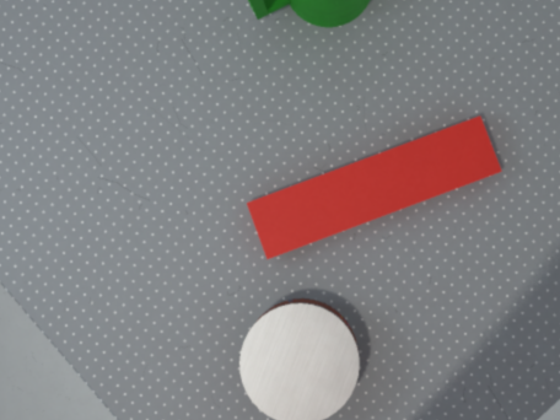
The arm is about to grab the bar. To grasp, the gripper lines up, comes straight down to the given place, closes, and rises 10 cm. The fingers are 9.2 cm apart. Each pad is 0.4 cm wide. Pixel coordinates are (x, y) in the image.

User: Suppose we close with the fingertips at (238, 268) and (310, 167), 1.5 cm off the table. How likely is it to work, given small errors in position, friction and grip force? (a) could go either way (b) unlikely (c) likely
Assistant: b
